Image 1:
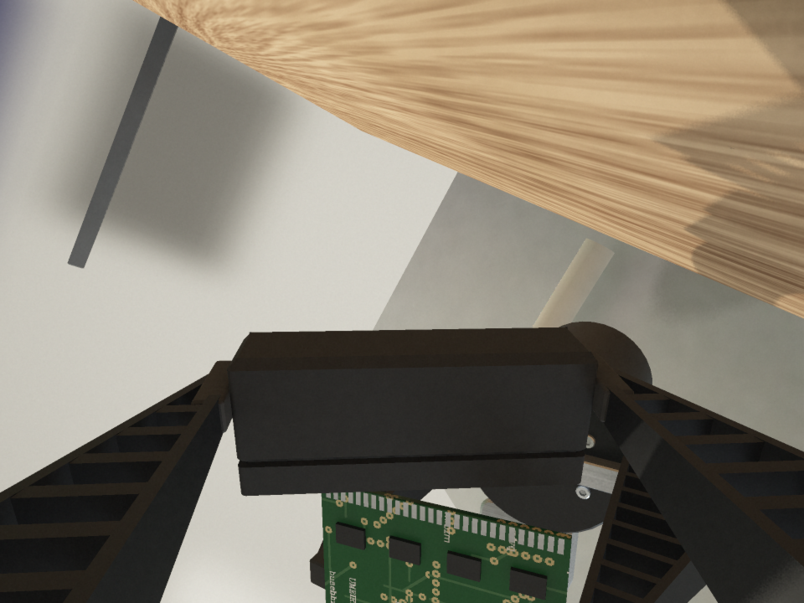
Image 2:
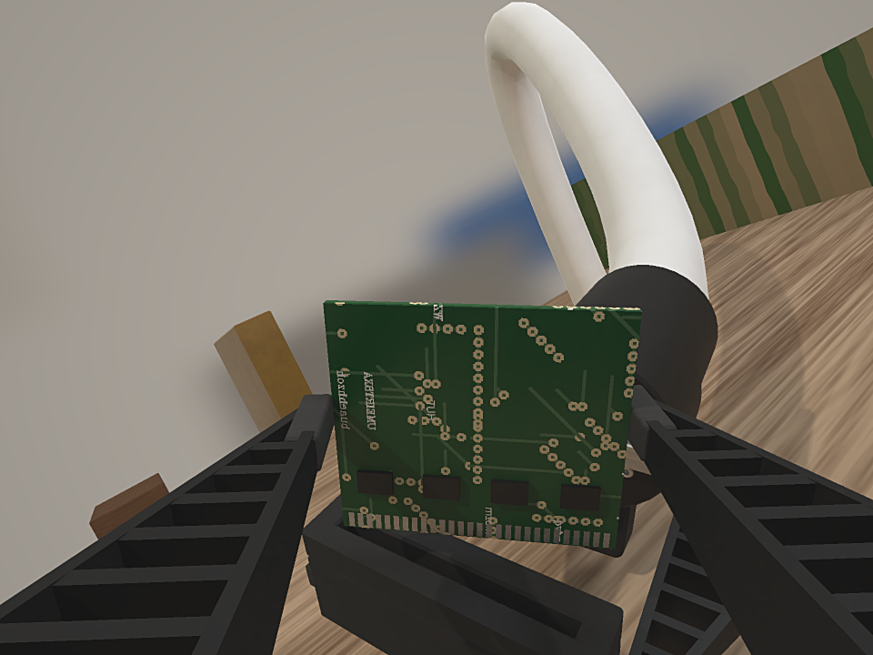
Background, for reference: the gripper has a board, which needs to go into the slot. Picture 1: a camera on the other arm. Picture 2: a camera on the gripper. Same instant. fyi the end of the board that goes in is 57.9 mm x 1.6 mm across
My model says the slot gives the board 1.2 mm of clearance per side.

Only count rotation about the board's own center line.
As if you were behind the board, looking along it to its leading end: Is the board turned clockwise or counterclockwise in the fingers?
clockwise
